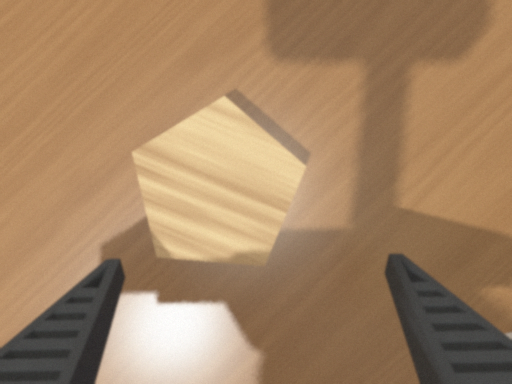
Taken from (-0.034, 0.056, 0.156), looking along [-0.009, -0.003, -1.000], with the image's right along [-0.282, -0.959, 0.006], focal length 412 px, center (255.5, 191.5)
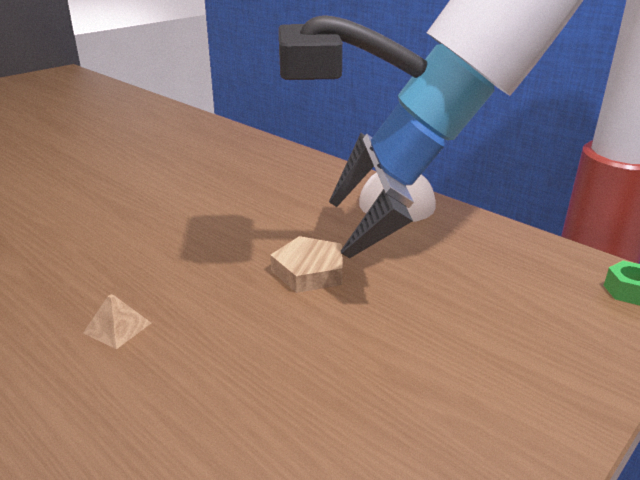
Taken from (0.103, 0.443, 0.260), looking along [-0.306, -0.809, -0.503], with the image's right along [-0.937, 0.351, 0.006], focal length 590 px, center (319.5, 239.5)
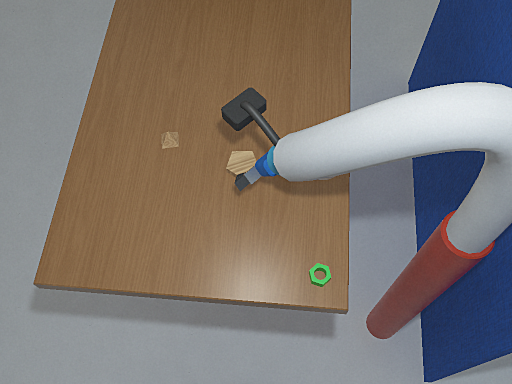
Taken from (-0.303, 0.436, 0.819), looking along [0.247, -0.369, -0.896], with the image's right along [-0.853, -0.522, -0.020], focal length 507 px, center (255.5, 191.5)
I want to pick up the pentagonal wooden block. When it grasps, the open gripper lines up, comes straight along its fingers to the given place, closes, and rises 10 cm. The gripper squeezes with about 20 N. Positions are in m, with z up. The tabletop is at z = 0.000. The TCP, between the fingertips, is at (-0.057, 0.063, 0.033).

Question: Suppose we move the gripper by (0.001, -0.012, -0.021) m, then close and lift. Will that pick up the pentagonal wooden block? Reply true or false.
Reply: false
